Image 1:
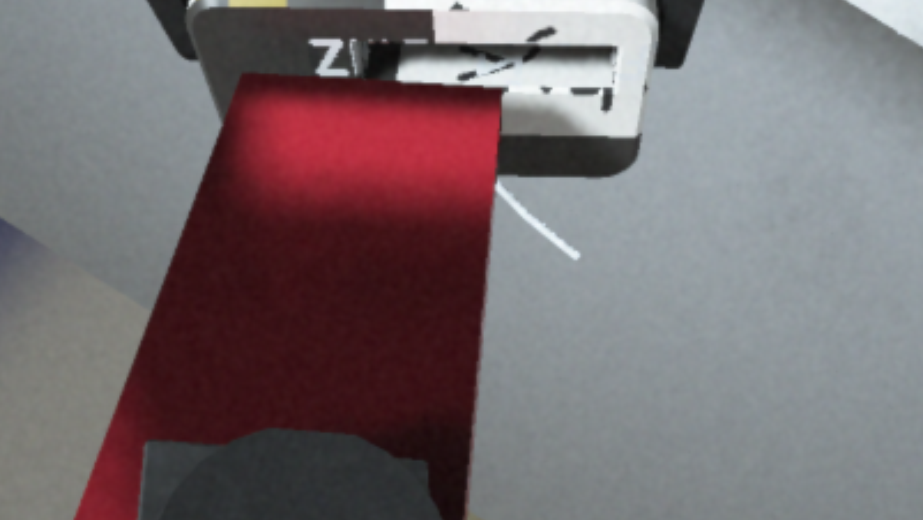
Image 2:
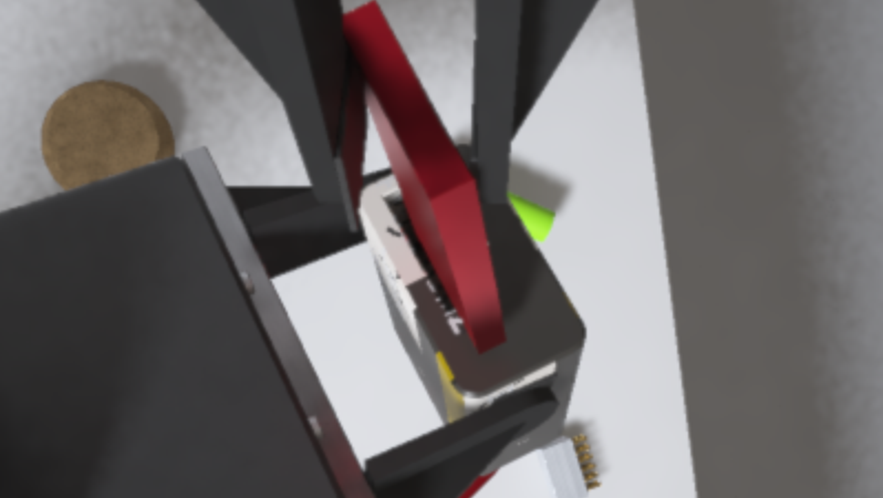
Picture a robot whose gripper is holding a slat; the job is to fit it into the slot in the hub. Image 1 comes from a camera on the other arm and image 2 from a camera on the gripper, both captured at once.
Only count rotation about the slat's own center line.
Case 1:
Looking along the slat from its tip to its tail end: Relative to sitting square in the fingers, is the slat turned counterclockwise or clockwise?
Clockwise

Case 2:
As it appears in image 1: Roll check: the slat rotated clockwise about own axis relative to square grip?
No

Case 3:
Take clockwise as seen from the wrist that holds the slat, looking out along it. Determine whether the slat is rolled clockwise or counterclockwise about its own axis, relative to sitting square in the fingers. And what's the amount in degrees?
Counterclockwise, 27.0°
